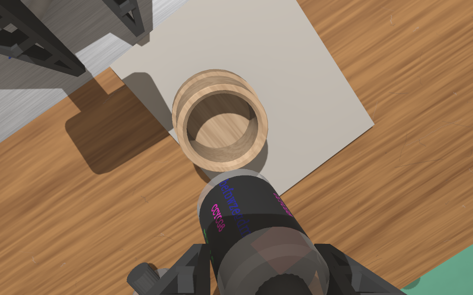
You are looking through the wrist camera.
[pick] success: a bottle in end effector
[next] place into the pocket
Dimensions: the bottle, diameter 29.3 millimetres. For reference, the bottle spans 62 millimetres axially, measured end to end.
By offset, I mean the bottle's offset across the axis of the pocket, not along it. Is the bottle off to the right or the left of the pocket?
It's off to the left.
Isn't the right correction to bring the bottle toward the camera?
Yes
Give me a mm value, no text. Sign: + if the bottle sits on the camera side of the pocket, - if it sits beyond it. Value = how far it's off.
-14.8
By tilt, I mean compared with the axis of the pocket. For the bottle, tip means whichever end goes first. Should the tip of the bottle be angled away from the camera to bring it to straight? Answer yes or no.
yes
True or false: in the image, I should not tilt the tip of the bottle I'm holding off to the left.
True
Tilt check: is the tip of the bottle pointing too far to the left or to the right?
left
